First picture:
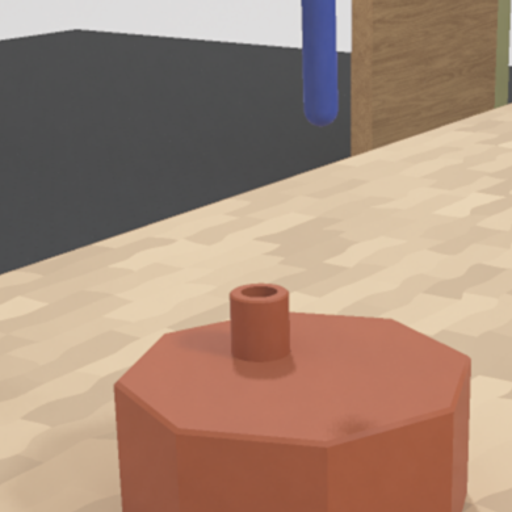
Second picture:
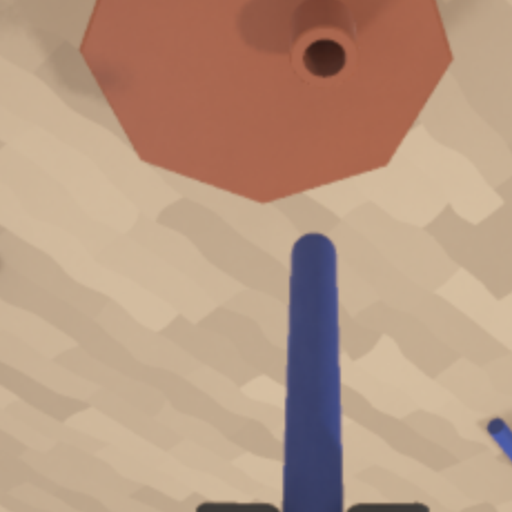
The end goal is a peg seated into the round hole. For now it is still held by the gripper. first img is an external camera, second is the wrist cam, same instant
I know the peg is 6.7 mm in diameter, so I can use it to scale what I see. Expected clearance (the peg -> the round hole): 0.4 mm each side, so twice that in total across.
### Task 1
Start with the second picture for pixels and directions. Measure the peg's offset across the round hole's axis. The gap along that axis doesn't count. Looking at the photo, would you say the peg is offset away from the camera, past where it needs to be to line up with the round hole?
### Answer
Yes
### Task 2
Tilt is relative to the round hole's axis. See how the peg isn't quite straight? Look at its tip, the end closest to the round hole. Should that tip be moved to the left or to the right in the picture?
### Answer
Left
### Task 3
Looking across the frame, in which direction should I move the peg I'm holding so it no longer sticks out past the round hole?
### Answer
To the right.
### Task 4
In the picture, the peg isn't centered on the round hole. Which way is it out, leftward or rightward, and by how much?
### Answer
Leftward, 3 mm
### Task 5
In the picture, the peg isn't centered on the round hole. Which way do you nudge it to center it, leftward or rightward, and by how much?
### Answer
Rightward, 3 mm
